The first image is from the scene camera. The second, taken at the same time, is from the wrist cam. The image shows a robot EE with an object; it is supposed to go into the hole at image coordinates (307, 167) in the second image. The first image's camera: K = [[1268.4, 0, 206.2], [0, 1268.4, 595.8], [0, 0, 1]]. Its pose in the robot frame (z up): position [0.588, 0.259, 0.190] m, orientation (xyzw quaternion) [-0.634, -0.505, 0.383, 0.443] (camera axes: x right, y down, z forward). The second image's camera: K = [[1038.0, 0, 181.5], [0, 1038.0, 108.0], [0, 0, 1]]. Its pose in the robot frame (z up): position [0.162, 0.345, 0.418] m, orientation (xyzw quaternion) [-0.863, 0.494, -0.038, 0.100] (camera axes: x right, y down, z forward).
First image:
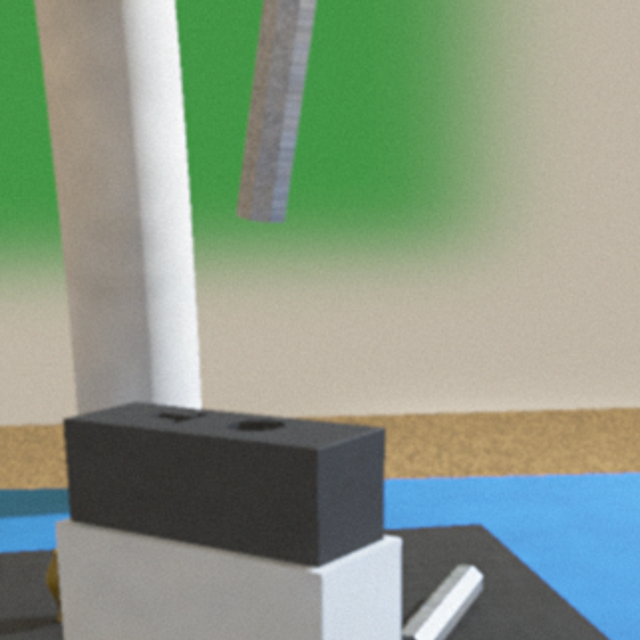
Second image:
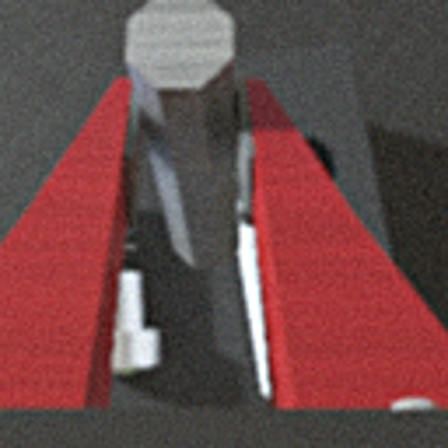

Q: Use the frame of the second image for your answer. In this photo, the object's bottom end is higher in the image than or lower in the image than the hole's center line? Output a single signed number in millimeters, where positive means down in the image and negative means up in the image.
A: 25
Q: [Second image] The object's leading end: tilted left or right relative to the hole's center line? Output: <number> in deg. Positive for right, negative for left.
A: 2
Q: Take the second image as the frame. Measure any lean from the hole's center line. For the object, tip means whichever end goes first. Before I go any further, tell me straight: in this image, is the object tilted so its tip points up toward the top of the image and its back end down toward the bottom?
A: No
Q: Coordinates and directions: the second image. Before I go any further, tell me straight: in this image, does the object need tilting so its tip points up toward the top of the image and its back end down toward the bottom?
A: Yes
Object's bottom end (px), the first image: (260, 217)
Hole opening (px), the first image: (255, 425)
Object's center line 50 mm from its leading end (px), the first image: (283, 47)
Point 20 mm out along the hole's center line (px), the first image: (253, 359)
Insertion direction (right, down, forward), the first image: [0.04, 0.95, 0.31]
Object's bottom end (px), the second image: (208, 236)
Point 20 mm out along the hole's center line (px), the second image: (313, 156)
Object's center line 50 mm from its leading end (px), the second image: (196, 158)
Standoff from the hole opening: 59 mm
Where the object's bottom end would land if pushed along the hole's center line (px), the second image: (210, 254)
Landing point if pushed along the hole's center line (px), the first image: (264, 403)
